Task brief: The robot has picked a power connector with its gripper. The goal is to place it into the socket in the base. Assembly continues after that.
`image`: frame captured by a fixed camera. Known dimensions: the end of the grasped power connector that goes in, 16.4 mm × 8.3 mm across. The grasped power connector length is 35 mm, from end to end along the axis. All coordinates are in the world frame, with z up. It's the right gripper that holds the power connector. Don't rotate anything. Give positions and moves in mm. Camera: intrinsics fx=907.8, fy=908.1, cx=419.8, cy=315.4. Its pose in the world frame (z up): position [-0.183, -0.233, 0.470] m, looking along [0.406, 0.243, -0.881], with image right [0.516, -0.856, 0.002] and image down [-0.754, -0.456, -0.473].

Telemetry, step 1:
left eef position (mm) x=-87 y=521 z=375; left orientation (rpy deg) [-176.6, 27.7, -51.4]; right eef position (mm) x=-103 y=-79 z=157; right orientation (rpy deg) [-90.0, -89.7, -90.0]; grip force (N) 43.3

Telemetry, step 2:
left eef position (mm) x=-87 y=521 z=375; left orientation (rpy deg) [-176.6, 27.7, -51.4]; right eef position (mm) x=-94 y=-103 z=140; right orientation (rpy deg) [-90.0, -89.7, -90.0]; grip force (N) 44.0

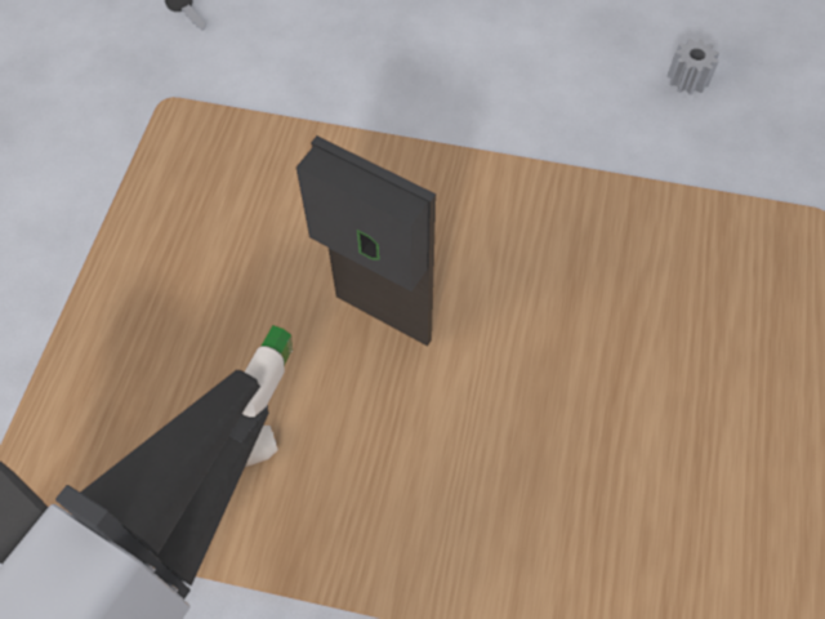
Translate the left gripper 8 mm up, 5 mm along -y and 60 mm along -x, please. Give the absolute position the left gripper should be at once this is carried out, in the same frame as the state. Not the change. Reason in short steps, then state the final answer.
Now at x=-87 y=521 z=375
Move by x=-60 y=-5 z=8
x: -87 - 60 = -147
y: 521 - 5 = 516
z: 375 + 8 = 383
Answer: x=-147 y=516 z=383
